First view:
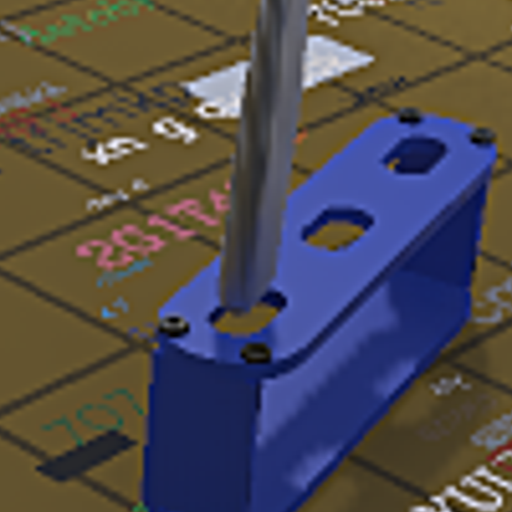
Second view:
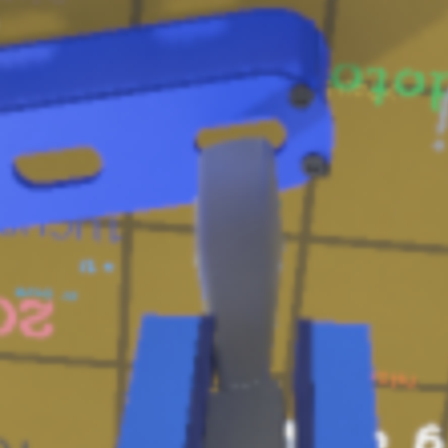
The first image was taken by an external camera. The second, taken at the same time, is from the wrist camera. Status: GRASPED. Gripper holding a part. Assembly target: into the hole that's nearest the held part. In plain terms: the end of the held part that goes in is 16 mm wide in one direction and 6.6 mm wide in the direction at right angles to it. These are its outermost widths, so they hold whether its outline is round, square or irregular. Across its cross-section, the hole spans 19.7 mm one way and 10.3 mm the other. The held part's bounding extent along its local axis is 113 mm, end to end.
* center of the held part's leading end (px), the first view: (244, 302)
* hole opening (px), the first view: (247, 310)
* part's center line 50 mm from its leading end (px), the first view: (277, 55)
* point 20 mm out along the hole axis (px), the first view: (258, 210)
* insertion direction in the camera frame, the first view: [-0.12, 0.82, 0.56]
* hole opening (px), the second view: (240, 140)
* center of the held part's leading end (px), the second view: (236, 148)
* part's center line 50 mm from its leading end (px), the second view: (240, 266)
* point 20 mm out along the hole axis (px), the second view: (236, 188)
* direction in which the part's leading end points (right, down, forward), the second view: [-0.07, -0.38, 0.92]
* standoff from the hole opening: 0.5 mm
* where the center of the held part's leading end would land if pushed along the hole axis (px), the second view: (236, 147)
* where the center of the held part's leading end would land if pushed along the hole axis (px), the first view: (243, 305)
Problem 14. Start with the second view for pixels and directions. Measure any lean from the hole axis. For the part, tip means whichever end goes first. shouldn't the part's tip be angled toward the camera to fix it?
yes
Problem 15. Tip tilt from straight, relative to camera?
4° away from the camera.
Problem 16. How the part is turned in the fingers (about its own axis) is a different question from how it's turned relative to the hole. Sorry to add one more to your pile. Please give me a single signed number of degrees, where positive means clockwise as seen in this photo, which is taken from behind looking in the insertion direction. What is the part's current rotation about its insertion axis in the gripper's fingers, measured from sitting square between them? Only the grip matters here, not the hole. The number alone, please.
-13
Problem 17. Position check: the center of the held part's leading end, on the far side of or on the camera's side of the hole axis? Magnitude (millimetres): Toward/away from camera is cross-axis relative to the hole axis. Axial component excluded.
far side, 1.6 mm
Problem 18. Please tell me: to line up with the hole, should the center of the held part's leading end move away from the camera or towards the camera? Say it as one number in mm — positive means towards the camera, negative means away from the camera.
1.6
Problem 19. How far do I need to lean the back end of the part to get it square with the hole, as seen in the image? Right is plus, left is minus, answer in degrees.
-3°
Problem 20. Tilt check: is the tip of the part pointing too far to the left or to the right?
left
